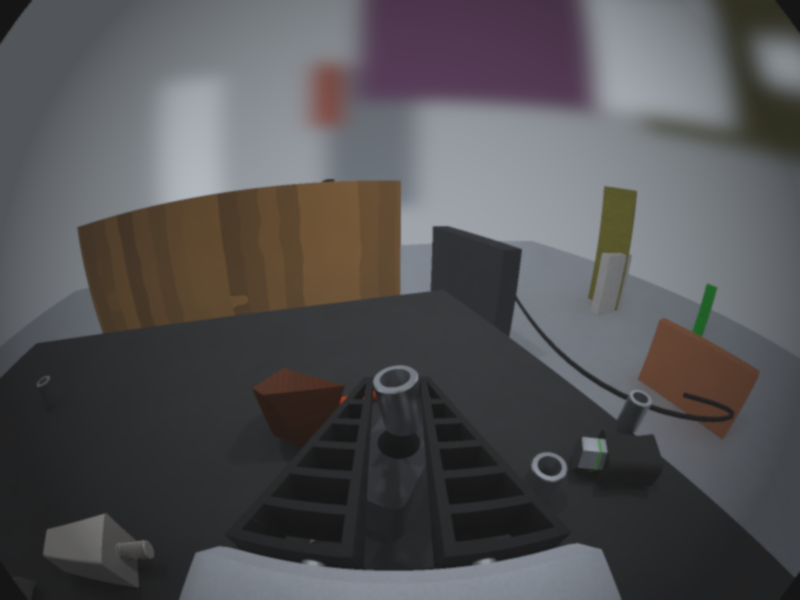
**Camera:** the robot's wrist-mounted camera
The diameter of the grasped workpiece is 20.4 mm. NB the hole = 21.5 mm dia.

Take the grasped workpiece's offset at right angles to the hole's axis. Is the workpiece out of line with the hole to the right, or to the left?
right

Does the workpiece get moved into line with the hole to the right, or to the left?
left

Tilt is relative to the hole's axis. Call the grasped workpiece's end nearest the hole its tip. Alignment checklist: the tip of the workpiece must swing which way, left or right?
left

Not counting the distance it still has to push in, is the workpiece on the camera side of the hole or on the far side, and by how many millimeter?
On the far side, 4.5 mm.

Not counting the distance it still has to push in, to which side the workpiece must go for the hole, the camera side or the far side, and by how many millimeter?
To the camera side, 4.5 mm.

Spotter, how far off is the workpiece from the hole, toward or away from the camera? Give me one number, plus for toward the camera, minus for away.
-4.5 mm
